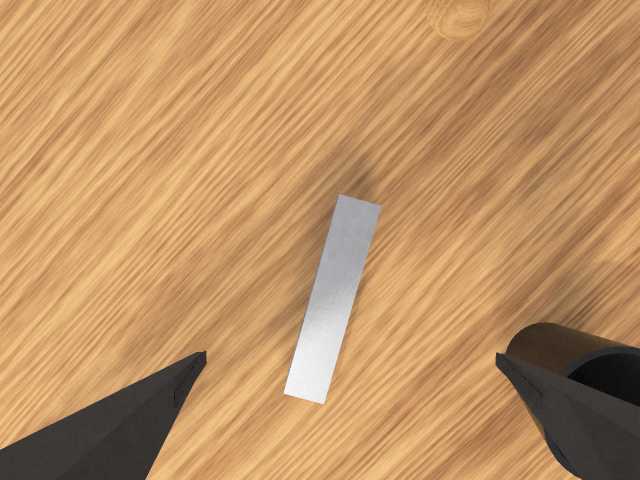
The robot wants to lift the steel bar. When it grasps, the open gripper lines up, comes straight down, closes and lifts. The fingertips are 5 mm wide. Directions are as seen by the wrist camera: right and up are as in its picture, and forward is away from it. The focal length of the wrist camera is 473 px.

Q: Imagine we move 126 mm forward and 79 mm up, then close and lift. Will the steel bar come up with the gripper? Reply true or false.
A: false
